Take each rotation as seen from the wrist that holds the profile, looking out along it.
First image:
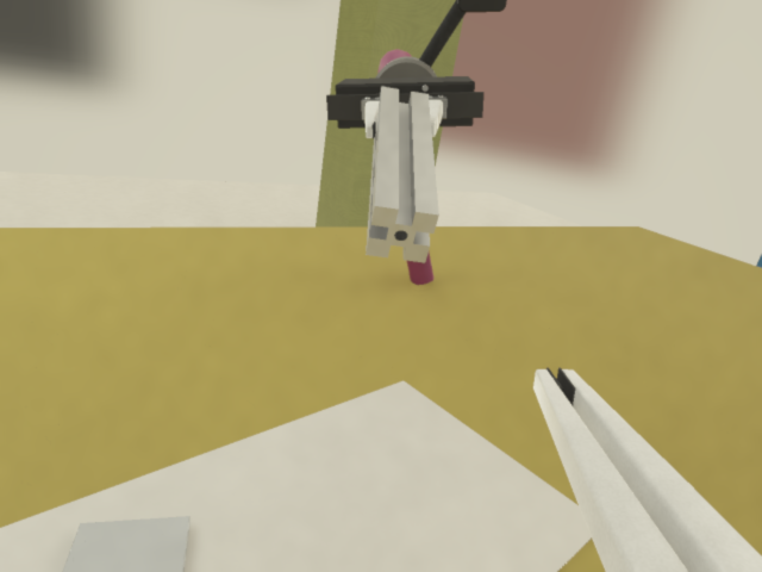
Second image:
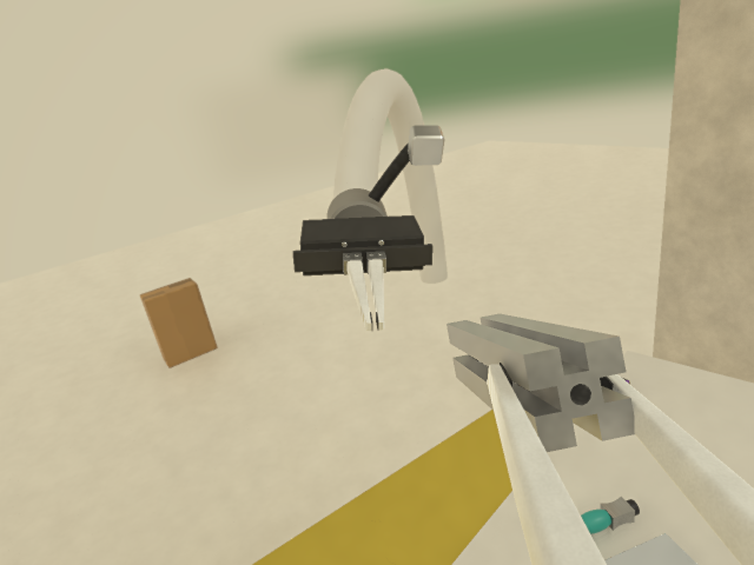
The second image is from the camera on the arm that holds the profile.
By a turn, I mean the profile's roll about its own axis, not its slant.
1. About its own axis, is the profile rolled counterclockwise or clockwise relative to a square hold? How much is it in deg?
11.4° counterclockwise
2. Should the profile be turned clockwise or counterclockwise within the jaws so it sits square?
Clockwise
